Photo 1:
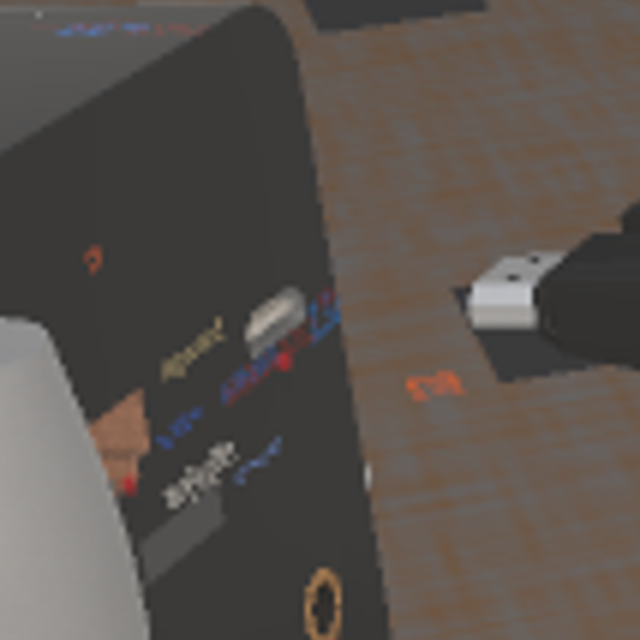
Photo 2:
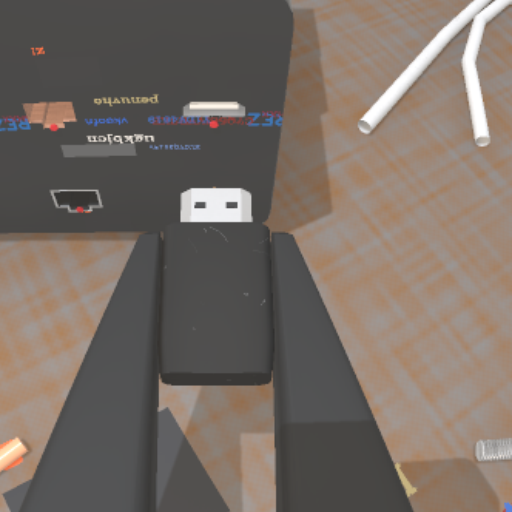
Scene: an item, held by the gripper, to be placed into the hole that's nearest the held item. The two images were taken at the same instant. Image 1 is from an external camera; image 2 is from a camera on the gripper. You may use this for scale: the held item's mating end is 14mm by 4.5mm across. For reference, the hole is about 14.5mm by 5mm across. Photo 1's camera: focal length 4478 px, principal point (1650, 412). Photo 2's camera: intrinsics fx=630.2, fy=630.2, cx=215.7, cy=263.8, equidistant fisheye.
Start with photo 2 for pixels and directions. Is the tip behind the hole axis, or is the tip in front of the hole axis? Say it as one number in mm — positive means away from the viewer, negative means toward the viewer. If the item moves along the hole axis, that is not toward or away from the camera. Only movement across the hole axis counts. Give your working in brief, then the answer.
Photo 2: tip at (216, 193), hole at (213, 108)
Photo 1: tip at (491, 288), hole at (275, 319)
Let g be the gap along the axis, d the offset away from photo 2's camera, and s the offset to the right in photo 2
s ≈ 0.5 mm
In photo 2 it looks 17.1 mm out along the axis: 0.73 g + 0.68 d = 17.1
In photo 1 it looks -3.5 mm across the axis (down is positive): 0.95 d - 0.32 s = -3.5
Solving: g = 26.7 mm, d = -3.5 mm
Answer: -3.5
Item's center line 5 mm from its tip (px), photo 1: (533, 287)
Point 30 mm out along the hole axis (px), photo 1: (522, 318)
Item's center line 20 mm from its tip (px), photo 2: (216, 281)
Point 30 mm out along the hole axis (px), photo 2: (213, 217)
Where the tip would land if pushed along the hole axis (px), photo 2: (216, 98)
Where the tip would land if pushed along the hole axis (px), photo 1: (272, 289)
